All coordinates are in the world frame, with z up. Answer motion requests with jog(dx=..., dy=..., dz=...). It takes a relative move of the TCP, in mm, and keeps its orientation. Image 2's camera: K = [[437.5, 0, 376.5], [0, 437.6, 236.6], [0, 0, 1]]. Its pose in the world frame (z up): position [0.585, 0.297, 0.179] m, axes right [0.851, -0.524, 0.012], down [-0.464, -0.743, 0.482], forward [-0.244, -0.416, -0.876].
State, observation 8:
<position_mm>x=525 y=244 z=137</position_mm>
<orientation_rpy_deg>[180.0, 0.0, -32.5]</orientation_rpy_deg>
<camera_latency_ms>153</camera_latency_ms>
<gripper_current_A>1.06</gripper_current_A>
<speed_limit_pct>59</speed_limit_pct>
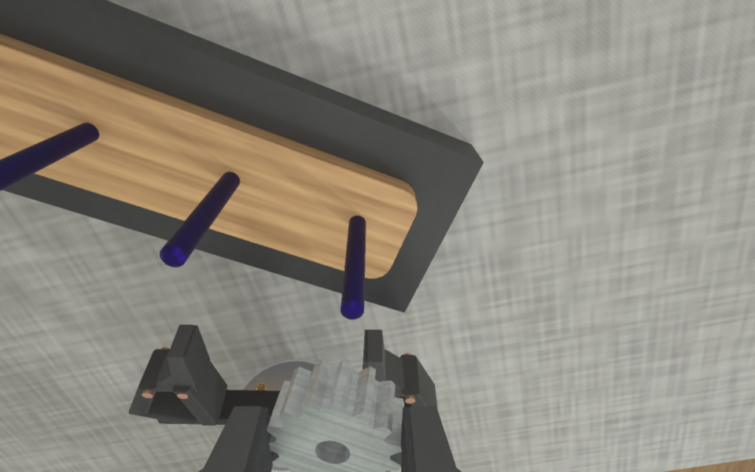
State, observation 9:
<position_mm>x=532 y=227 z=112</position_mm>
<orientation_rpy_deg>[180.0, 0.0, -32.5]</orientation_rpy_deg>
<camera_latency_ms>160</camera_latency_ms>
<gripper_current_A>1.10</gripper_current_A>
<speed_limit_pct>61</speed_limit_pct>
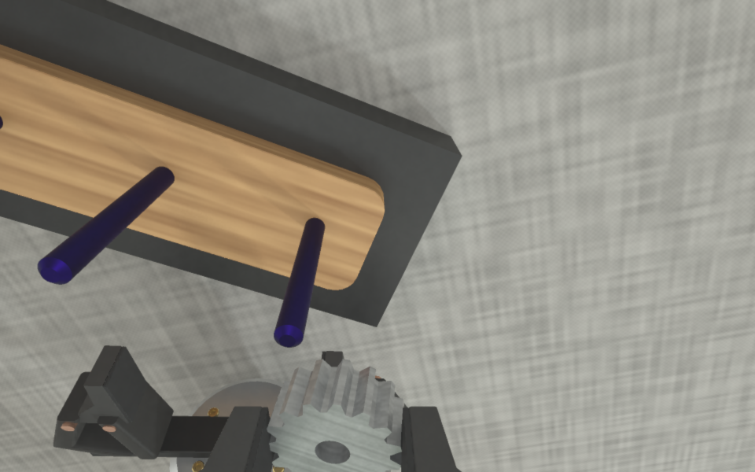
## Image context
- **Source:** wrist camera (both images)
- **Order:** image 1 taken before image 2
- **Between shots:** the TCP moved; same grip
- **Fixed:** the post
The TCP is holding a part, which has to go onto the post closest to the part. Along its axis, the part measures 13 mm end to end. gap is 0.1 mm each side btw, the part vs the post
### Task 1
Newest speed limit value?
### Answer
61%
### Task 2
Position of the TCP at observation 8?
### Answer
x=525 y=244 z=137
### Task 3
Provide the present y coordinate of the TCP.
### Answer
227 mm
